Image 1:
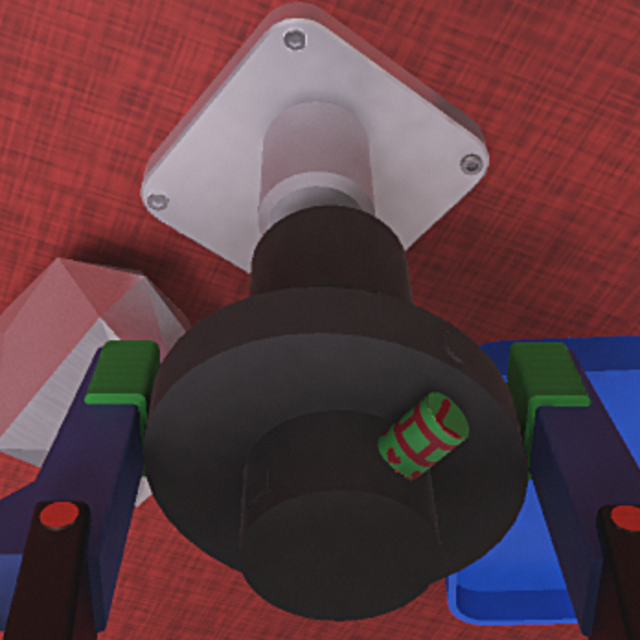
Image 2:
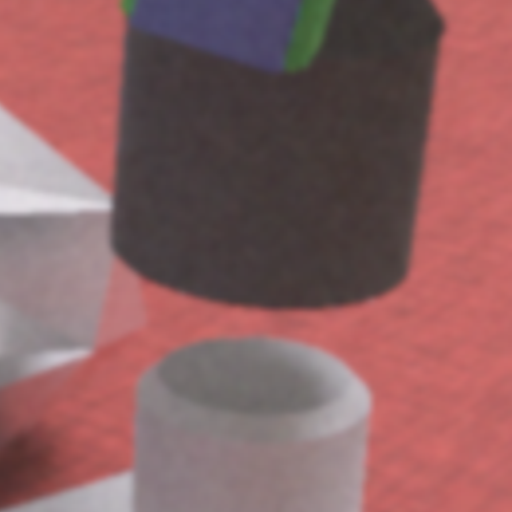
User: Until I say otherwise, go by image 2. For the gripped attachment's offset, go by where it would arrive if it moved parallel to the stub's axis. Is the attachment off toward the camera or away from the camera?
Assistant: toward the camera
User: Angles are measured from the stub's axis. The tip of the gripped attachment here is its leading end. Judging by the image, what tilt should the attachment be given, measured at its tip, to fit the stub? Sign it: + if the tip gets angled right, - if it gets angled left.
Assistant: 2.4°
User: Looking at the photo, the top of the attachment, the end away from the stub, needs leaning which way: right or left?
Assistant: left
